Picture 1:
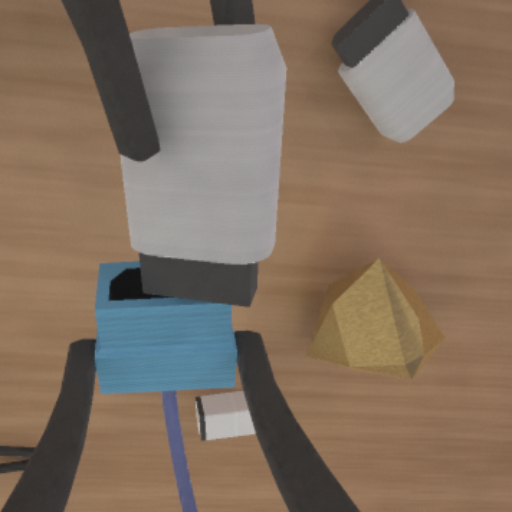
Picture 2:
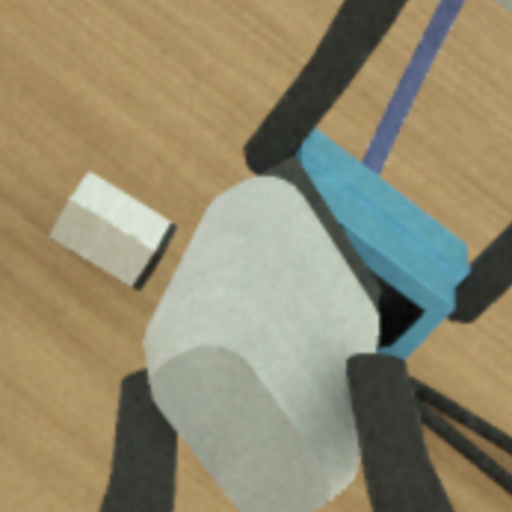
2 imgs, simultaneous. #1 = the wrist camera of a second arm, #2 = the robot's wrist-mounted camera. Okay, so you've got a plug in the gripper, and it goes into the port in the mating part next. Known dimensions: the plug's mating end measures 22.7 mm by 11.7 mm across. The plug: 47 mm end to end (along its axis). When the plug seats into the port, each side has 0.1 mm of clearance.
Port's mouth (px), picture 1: (162, 281)
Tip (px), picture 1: (202, 286)
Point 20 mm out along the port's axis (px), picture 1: (157, 196)
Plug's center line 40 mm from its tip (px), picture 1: (197, 79)
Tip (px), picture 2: (303, 241)
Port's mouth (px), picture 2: (335, 293)
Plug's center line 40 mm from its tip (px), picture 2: (253, 401)
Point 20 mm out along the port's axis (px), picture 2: (322, 358)
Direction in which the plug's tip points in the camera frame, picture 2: [0.21, -0.55, 0.81]
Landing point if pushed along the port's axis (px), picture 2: (303, 239)
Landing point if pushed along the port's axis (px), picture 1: (202, 289)
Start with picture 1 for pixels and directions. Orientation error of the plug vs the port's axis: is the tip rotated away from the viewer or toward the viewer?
Toward
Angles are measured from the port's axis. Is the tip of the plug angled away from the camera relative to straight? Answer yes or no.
no
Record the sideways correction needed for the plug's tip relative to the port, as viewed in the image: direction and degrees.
Left, 2°
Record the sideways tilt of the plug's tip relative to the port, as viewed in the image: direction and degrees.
Right, 2°
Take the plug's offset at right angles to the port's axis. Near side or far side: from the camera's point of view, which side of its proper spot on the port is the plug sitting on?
Near side
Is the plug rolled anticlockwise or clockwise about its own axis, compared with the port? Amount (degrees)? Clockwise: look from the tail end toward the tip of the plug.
Clockwise, 21°
